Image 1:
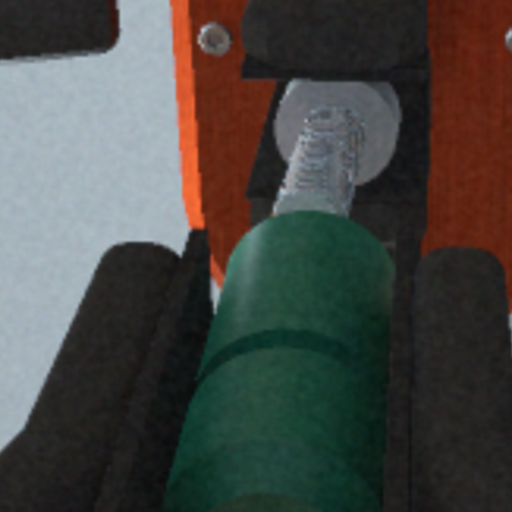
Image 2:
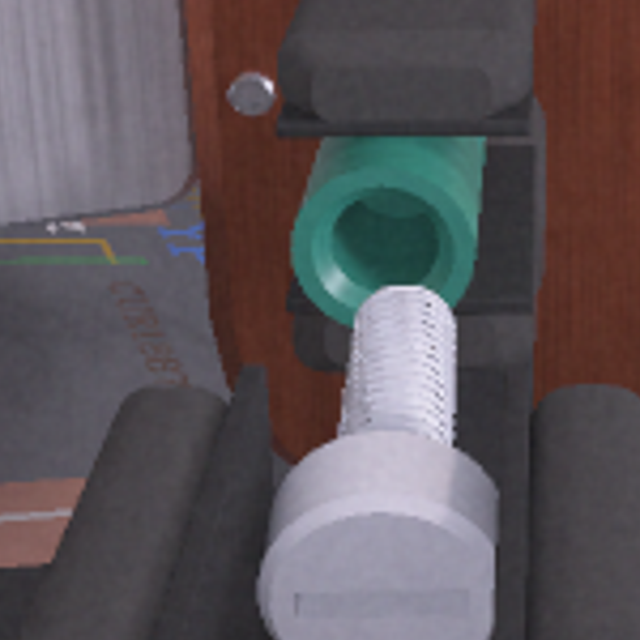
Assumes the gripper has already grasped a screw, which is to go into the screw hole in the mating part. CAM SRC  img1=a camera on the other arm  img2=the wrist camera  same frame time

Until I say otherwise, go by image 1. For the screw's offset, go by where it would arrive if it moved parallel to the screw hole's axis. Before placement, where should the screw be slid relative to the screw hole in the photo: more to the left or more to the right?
It should be slid more to the right.
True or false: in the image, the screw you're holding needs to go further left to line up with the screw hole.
False
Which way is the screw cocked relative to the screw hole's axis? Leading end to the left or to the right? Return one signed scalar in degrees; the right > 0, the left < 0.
-3.6
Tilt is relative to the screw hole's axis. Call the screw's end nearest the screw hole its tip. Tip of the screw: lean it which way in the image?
Right
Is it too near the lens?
No
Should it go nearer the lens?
Yes
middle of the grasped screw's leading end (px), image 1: (306, 225)
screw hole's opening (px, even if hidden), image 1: (311, 286)
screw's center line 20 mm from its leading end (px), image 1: (339, 120)
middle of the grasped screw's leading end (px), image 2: (404, 326)
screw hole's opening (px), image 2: (383, 251)
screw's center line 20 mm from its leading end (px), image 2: (385, 568)
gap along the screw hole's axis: 12 mm
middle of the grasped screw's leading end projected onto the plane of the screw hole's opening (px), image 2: (420, 230)
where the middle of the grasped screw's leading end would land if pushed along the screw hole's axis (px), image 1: (290, 317)
